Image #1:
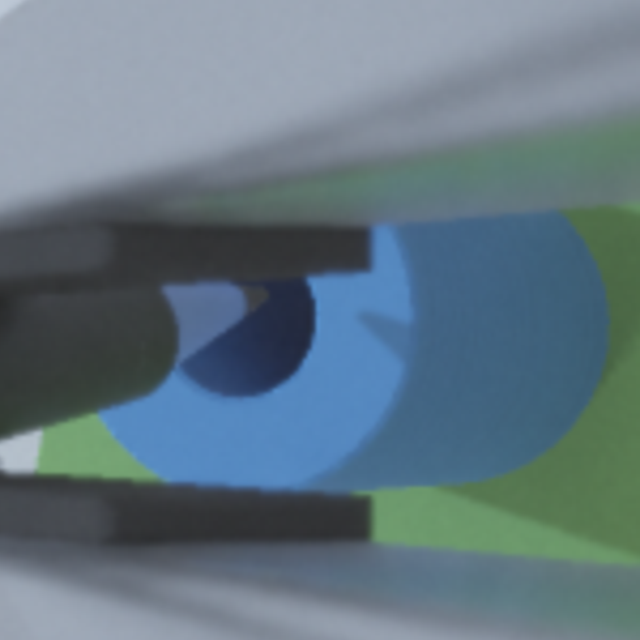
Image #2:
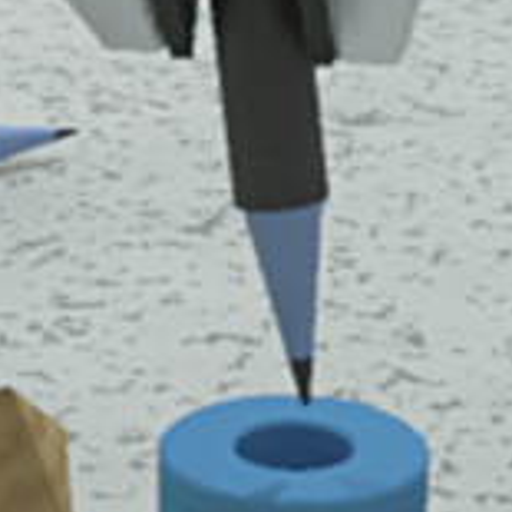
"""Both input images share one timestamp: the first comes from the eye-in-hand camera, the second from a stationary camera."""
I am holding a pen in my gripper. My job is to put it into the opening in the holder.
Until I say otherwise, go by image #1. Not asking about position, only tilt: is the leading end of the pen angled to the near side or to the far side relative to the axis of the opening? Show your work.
Leading end at (262, 294)
20 mm back along its center line: (105, 337)
If it were straight, that would be at (129, 287)
The difference has a component of 23.2 px to the far side
At about 15.2 px/mm, that's 23.2 / 15.2 = 1.5 mm
Its tail end leans asin(1.5 / 20) = 4° that way, so its leading end points to the near side
=> Near side
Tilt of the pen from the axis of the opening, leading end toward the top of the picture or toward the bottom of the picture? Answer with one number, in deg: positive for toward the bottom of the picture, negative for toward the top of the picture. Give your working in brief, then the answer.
Leading end at (262, 294)
20 mm back along its center line: (105, 337)
If it were straight, that would be at (129, 287)
The difference has a component of 50.9 px toward the bottom of the picture
At about 16.32 px/mm, that's 50.9 / 16.32 = 3.1 mm
Its tail end leans asin(3.1 / 20) = 9° that way, so its leading end points toward the top of the picture
=> -9
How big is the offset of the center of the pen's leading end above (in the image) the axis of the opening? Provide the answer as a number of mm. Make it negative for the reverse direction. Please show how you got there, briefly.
Leading end at (262, 294), opening at (236, 318)
Gap along the axis ≈ 5.7 mm
Pushed straight in, it lands at (296, 296)
Its miss has a component of 24.6 px toward the top of the picture
Scale that way ≈ 14.66 px/mm
Offset = 24.6 / 14.66 = 1.7 mm
=> +1.7
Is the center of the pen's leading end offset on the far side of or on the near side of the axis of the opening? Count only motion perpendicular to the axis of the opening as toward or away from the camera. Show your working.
Image #1: leading end at (262, 294), opening at (236, 318)
Image #2: leading end at (306, 405), opening at (294, 444)
Let g be the gap along the axis, d the offset away from image #1's camera, and s the offset downward in image #1
s ≈ -1.7 mm
In image #1 it looks -1.5 mm out along the axis: 0.4 g + 0.92 d + 0.01 s = -1.5
In image #2 it looks 3.5 mm out along the axis: 0.92 g + 0.39 d + 0.07 s = 3.5
Solving: g = 5.7 mm, d = -4.1 mm
=> Near side
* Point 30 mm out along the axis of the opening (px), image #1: (33, 310)
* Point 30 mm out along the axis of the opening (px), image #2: (303, 128)
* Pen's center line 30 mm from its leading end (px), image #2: (266, 73)
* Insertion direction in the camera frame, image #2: [-0.02, 0.95, 0.32]
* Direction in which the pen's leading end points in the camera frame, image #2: [0.12, 0.97, 0.22]
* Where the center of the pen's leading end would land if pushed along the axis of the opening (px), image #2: (304, 464)
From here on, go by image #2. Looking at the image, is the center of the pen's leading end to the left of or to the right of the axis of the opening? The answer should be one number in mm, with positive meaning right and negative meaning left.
+1.0
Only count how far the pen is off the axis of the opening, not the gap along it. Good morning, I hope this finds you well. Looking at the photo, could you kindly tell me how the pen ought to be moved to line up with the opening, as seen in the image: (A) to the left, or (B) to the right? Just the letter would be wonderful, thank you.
A
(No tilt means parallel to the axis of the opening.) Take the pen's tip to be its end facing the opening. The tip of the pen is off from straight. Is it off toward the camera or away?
toward
